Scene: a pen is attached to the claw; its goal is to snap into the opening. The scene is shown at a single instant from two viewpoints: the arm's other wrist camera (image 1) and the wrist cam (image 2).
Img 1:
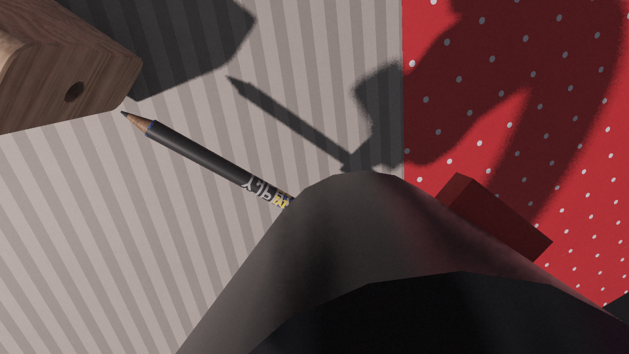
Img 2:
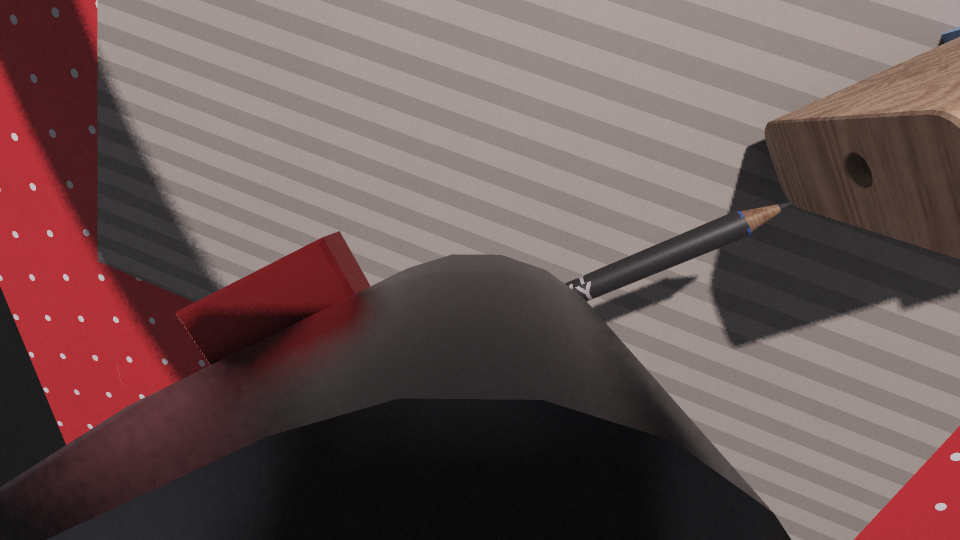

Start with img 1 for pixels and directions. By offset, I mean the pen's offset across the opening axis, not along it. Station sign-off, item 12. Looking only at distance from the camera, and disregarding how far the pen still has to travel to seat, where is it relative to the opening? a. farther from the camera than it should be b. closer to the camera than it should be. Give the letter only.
a
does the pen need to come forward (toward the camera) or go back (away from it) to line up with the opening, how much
forward, 0.9 mm
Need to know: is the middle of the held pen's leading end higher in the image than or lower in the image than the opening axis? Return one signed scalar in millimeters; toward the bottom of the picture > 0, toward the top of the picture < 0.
-2.7
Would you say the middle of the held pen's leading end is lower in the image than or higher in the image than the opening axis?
Higher
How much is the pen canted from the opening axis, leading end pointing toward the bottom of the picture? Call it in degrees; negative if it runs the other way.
2
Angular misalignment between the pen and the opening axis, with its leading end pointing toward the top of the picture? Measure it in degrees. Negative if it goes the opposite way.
-2
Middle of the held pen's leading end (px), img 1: [120, 111]
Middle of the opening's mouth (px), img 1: [75, 92]
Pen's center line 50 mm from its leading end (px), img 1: [226, 169]
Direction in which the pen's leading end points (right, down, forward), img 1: [-0.80, -0.49, -0.35]
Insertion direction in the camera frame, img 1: [-0.78, -0.52, -0.34]
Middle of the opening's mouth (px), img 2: [857, 171]
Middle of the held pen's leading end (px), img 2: [790, 203]
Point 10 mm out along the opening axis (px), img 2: [816, 187]
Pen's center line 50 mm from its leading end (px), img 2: [622, 272]
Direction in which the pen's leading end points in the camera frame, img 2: [0.86, -0.40, -0.33]
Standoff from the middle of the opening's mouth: 16.5 mm
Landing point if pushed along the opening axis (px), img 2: [856, 178]
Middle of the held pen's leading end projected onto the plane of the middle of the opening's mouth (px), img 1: [80, 87]
